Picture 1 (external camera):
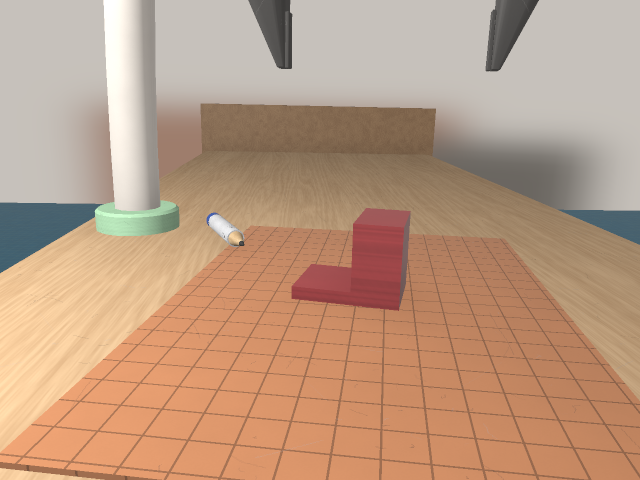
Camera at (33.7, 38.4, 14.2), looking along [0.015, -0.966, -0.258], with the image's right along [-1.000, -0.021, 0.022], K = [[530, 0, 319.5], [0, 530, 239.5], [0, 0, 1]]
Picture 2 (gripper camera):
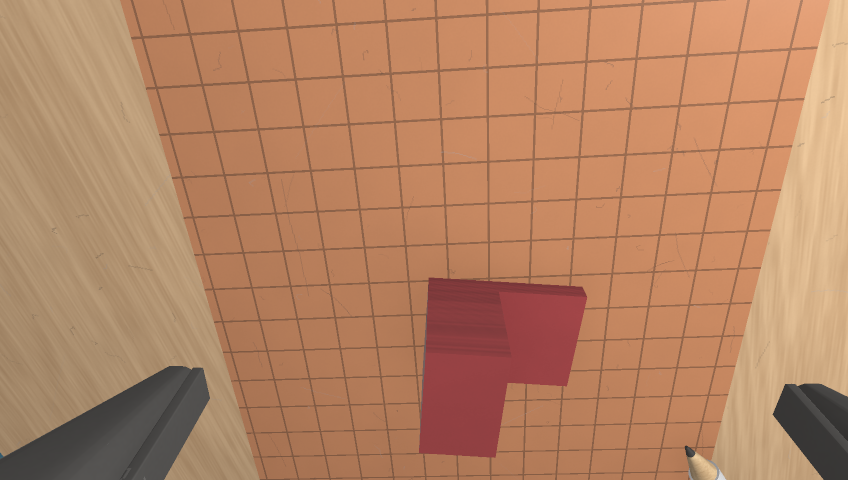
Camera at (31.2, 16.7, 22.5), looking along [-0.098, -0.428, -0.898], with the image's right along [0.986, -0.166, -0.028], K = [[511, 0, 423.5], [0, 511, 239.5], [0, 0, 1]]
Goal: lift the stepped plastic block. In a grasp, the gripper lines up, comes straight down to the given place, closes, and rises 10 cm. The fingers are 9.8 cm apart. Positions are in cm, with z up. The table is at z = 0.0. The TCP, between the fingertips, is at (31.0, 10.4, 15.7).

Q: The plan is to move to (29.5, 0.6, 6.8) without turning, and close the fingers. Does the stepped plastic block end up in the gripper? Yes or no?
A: No
